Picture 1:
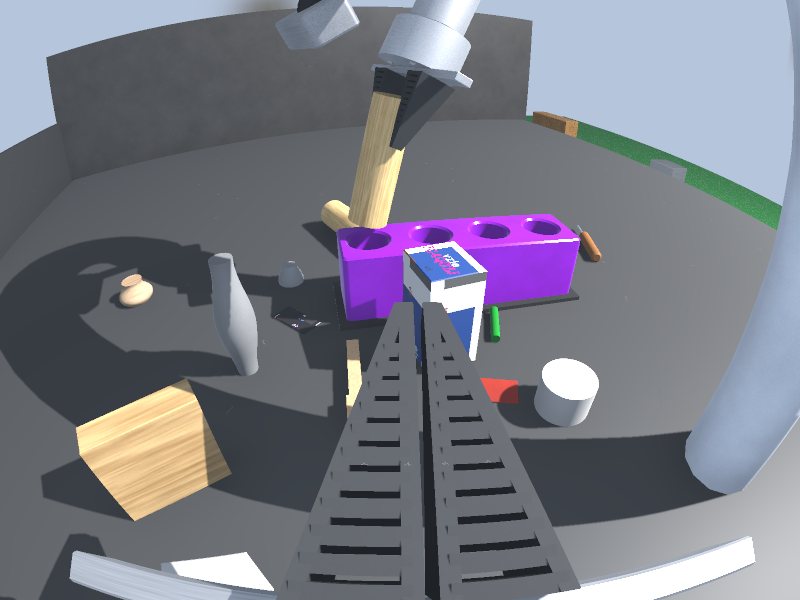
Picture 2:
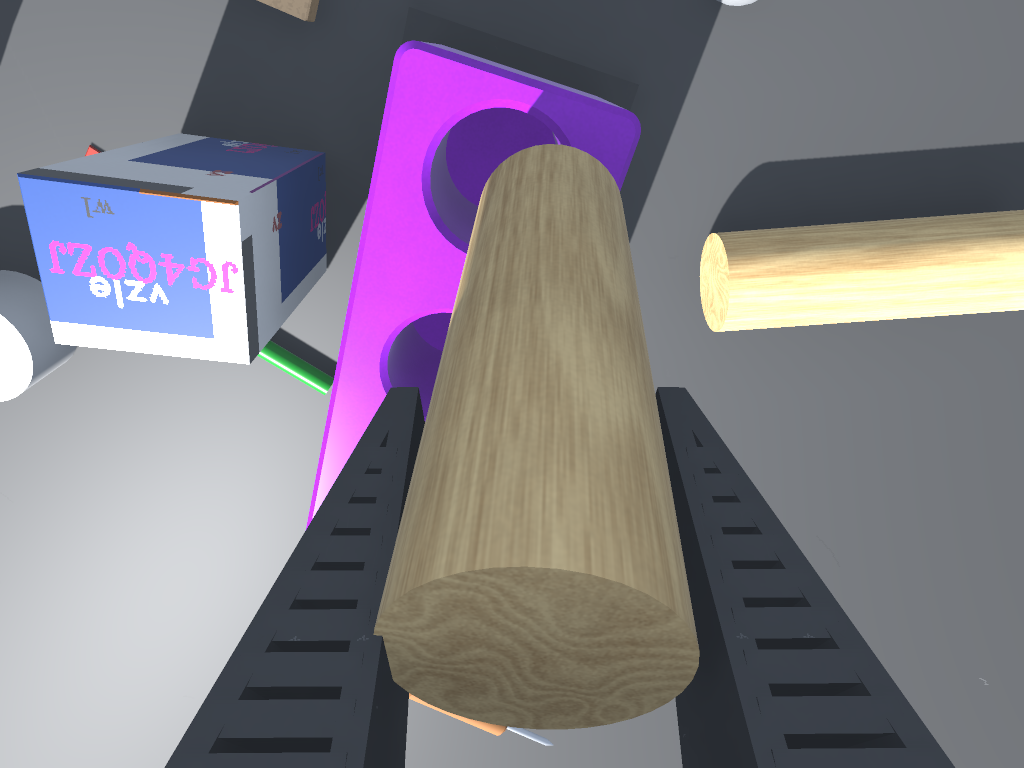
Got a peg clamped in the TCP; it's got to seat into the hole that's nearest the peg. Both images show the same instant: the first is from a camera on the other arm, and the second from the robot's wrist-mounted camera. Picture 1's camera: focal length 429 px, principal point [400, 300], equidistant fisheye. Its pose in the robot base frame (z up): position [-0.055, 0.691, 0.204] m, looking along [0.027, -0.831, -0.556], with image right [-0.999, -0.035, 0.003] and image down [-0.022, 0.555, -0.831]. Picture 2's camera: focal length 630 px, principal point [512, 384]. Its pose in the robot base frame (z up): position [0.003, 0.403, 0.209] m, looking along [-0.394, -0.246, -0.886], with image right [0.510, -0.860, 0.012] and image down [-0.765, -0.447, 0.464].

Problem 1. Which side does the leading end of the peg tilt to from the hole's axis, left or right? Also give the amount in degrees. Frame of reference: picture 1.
left, 13 degrees
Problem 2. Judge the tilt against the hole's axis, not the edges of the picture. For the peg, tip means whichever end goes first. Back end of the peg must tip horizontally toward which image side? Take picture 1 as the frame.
Left
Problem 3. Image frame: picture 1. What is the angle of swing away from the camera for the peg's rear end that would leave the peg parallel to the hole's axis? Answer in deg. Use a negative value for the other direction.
-1
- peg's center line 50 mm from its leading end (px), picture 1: [380, 160]
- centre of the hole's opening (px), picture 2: [500, 185]
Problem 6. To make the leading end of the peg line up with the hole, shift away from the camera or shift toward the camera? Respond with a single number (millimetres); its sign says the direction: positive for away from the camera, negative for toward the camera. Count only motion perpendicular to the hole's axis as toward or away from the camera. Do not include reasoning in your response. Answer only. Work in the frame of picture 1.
-12
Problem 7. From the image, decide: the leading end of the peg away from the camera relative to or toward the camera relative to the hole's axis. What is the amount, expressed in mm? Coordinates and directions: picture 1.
away, 12 mm
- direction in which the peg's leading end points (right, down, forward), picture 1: [-0.22, 0.83, 0.51]
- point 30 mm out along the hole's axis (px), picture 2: [499, 214]
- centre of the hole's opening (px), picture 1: [368, 239]
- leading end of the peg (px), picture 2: [550, 216]
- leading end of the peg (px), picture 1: [367, 220]
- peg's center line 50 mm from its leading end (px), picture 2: [545, 353]
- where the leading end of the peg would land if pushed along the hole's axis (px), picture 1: [367, 233]
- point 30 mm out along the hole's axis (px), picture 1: [367, 203]
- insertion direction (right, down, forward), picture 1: [0.00, 0.83, 0.56]
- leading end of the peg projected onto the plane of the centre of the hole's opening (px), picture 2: [547, 205]
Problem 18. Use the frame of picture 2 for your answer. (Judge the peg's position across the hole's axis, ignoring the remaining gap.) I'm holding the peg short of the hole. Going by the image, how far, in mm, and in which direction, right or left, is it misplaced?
11 mm, right
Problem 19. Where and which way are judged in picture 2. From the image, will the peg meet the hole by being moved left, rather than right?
Yes
